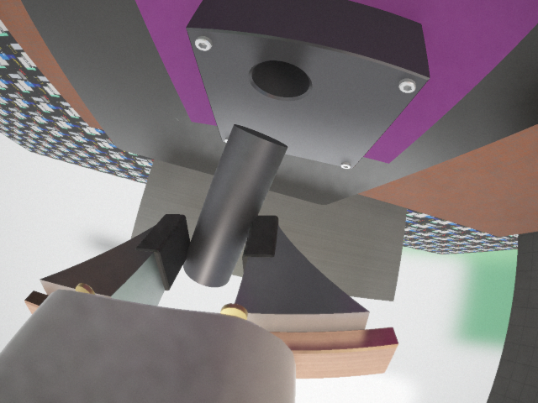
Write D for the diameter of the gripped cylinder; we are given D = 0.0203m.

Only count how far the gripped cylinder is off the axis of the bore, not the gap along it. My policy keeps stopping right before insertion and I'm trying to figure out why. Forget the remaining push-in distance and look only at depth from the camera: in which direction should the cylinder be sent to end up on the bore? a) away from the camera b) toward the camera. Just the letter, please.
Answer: b
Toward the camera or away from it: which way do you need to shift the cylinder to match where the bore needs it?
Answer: Toward
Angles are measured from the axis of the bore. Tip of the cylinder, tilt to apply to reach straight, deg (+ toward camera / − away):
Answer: -30°
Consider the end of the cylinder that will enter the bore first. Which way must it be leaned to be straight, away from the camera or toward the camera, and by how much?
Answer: Away from the camera, 30°
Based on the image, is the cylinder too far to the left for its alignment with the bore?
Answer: Yes
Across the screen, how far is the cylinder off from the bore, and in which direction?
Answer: 2 mm to the left
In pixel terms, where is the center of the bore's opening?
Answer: (279, 82)
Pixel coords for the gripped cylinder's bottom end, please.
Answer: (261, 135)
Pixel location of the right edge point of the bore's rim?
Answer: (308, 90)
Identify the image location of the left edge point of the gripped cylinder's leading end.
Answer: (234, 124)
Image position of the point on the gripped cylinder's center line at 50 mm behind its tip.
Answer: (213, 253)
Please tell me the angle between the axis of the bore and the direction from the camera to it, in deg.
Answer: 53°
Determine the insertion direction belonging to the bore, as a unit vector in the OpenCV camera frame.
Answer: [0.21, -0.95, 0.24]
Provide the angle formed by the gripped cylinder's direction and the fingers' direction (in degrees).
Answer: 84°
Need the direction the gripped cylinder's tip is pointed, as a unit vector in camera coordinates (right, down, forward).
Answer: [0.39, -0.88, -0.27]
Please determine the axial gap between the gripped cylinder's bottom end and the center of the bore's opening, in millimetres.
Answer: 18 mm
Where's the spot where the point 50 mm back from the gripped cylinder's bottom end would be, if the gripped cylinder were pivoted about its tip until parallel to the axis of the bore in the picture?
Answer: (225, 281)
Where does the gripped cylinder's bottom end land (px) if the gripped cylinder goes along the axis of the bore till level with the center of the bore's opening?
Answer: (272, 93)
